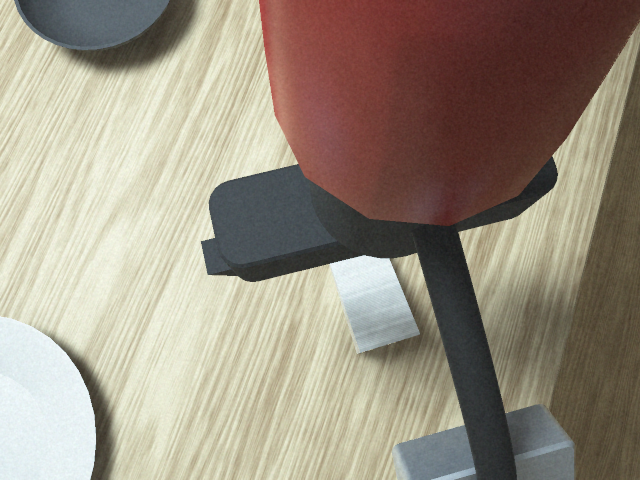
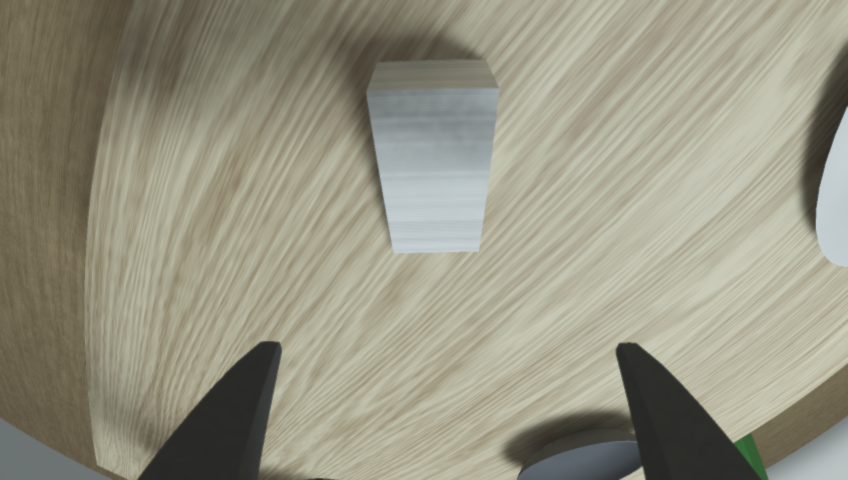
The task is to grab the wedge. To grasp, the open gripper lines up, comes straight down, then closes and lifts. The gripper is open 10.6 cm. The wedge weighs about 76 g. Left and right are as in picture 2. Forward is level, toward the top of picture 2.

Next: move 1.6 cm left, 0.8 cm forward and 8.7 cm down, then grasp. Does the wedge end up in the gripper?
Yes.

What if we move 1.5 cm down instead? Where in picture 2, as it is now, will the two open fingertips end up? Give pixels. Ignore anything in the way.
(291, 309) and (604, 311)

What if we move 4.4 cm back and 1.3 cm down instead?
(313, 385) and (574, 386)

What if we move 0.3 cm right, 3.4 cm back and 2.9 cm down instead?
(323, 339) and (580, 340)

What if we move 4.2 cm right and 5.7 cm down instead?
(418, 232) and (662, 236)
